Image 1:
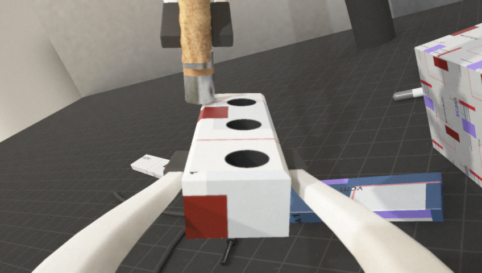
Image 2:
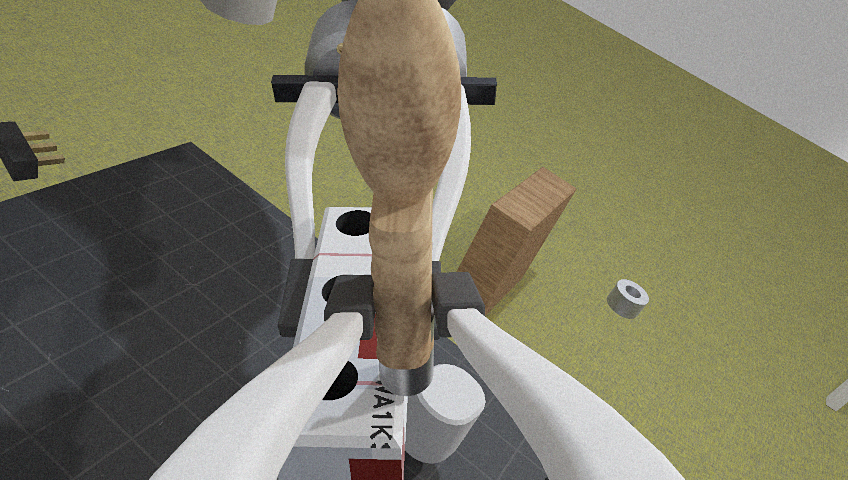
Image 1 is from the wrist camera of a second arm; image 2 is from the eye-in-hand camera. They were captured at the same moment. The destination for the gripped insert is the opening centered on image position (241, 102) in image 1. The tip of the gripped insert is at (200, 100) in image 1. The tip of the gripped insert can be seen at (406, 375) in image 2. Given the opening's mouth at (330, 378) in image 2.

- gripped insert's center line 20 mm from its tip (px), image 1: (198, 58)
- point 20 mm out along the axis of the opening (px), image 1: (241, 60)
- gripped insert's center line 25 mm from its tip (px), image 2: (404, 307)
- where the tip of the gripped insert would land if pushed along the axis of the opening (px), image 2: (406, 378)
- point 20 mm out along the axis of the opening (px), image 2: (323, 325)
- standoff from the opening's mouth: 1 mm
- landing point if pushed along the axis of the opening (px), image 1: (200, 103)
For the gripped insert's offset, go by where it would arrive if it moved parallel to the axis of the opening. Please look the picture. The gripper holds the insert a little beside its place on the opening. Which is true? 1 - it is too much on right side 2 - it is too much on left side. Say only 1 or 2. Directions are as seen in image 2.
1
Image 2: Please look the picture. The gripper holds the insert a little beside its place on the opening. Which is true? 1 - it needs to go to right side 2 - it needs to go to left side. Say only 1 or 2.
2
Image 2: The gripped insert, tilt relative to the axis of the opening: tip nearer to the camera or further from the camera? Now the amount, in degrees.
0.0 degrees
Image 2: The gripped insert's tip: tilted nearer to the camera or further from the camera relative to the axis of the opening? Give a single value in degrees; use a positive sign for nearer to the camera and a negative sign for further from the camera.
0.0
